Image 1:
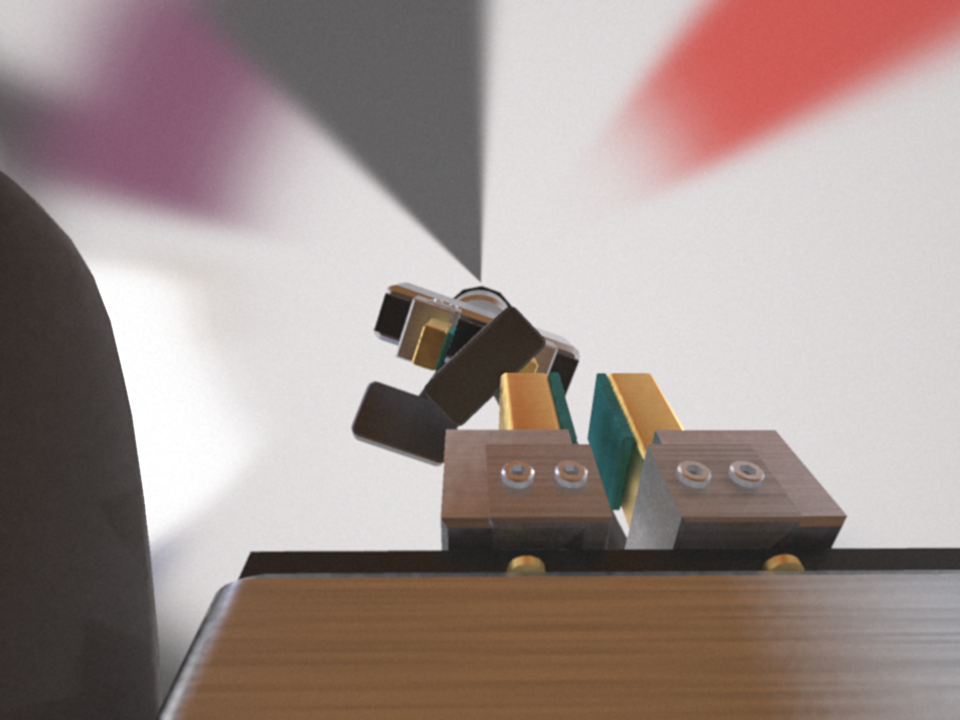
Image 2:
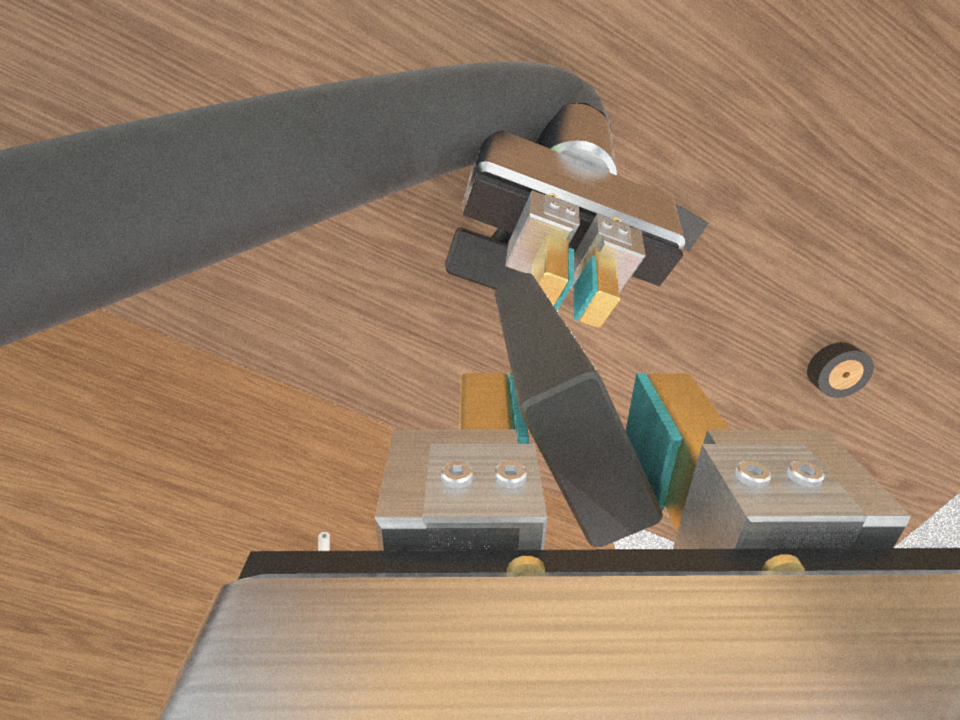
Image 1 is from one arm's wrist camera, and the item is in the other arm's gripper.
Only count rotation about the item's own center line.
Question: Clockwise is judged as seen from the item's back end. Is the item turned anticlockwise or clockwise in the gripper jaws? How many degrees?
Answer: 27.3 degrees anticlockwise
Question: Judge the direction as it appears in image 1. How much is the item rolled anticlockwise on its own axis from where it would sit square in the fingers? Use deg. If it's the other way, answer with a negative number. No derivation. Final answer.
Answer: -27.3
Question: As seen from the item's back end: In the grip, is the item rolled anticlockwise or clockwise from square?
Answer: anticlockwise
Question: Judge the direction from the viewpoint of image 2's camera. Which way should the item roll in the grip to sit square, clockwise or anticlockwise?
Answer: clockwise
